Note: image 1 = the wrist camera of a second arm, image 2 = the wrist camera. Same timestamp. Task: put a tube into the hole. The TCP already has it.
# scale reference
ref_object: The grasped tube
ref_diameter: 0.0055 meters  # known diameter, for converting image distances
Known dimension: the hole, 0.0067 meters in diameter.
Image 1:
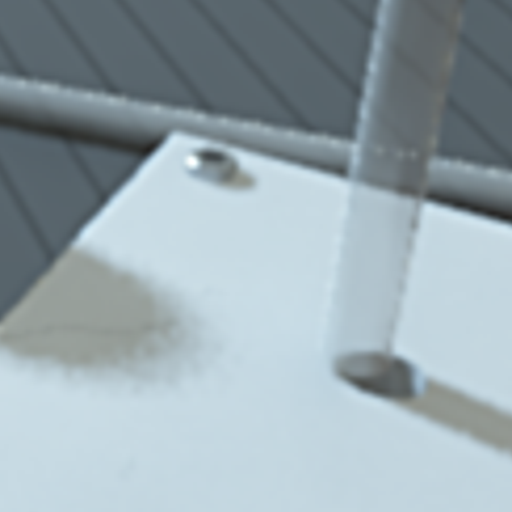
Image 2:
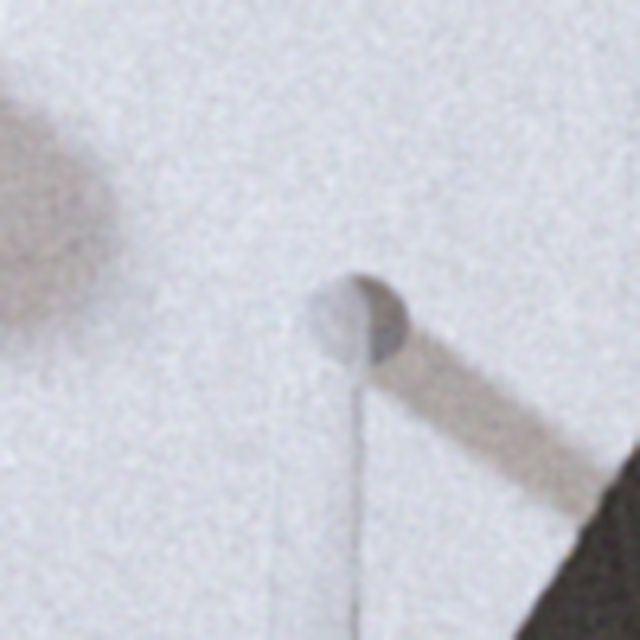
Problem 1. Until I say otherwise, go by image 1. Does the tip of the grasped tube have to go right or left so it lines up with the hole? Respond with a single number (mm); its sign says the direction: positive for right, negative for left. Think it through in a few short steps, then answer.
Tip at (354, 357), hole at (384, 375)
Gap along the axis ≈ 0.7 mm
Pushed straight in, it lands at (352, 365)
Its miss has a component of 32.7 px left
Scale that way ≈ 13.39 px/mm
Offset = 32.7 / 13.39 = 2.4 mm
Answer: 2.4

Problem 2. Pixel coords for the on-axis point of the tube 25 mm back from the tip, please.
(411, 61)

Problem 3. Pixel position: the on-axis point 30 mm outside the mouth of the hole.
(465, 15)

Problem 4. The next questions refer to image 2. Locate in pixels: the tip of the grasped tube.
(324, 309)

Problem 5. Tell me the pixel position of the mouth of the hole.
(359, 321)

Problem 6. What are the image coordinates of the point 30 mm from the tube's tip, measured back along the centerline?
(313, 554)

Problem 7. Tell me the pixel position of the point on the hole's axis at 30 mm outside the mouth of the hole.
(362, 566)

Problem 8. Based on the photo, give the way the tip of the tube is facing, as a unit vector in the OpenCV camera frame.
[-0.01, -0.65, 0.76]

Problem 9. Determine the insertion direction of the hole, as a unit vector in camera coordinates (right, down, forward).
[-0.03, -0.65, 0.76]

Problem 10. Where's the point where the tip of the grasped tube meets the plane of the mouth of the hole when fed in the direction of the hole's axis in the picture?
(324, 304)
